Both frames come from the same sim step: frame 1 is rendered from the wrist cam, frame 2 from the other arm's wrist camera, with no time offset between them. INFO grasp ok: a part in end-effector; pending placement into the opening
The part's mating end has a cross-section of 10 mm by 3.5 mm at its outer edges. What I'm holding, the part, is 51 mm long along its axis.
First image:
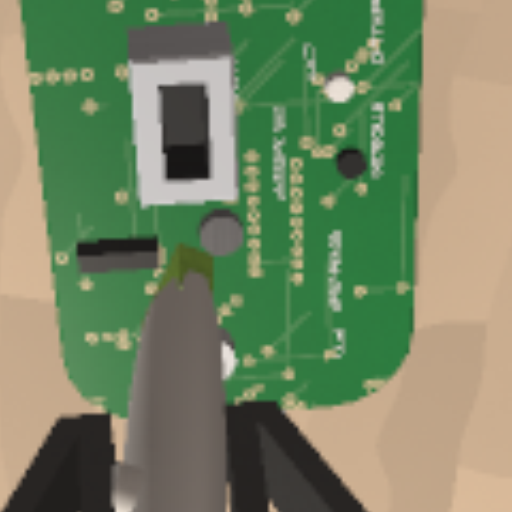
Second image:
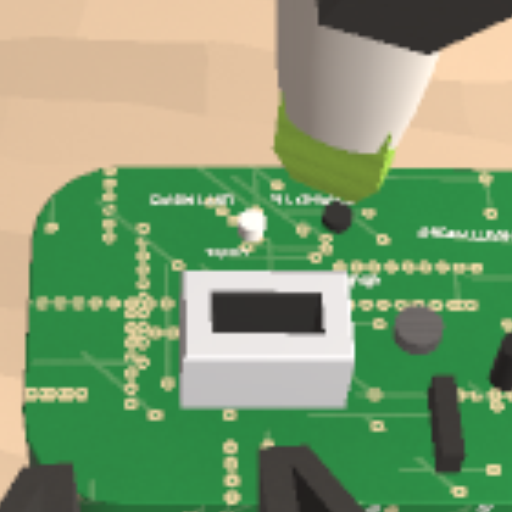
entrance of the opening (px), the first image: (185, 133)
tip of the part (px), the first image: (176, 270)
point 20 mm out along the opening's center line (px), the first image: (196, 217)
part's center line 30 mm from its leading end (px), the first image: (173, 453)
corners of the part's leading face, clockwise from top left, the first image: (178, 242), (198, 249), (174, 297), (155, 290)
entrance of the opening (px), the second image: (267, 312)
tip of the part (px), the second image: (327, 183)
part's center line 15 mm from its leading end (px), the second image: (348, 73)
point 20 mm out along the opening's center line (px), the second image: (283, 190)
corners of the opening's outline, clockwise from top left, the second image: (212, 293), (319, 293), (322, 332), (213, 331)
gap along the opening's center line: 24.0 mm
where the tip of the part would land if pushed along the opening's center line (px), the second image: (302, 331)
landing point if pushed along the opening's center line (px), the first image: (166, 163)
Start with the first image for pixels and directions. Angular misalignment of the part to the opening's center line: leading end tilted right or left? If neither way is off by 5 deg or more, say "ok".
ok
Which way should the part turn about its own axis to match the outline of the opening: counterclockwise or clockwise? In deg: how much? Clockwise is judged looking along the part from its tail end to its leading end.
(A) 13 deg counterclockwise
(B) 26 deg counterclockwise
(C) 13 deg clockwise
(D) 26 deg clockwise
B
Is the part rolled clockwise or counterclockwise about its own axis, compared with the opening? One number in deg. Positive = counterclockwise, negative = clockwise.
-26
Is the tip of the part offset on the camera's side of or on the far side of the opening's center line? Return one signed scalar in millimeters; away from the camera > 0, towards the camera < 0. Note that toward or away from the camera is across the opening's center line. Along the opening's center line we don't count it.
3.4
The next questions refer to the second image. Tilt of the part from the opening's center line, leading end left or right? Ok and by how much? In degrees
left, 1 deg
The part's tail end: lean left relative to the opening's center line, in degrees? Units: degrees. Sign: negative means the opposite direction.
-1
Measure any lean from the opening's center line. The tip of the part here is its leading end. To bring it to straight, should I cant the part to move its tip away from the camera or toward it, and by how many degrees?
Tip toward the camera, 3°
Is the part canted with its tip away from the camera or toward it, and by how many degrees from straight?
Tip away from the camera, 3°
